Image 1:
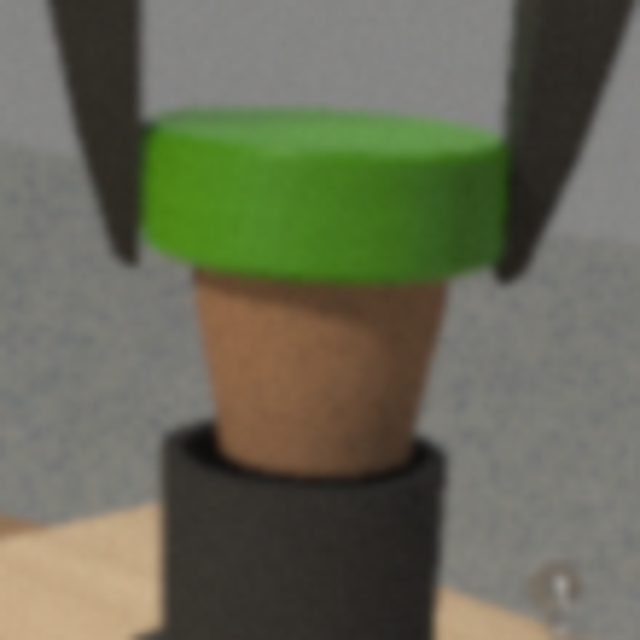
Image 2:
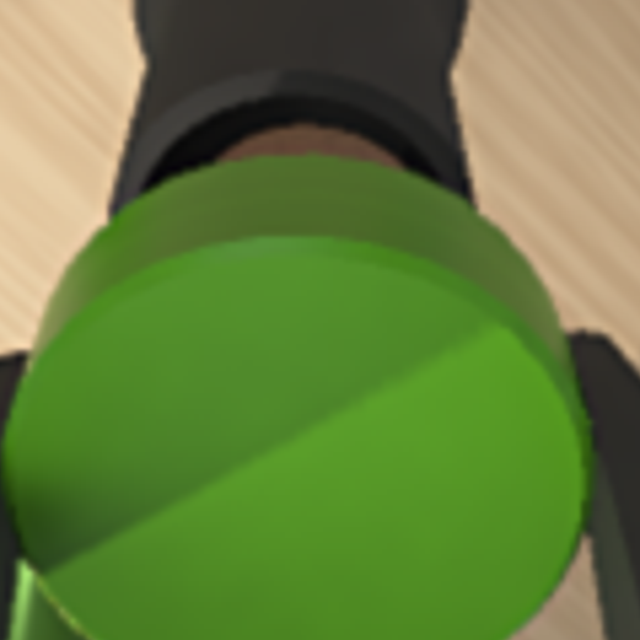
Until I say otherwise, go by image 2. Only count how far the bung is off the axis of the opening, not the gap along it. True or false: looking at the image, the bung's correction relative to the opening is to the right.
False
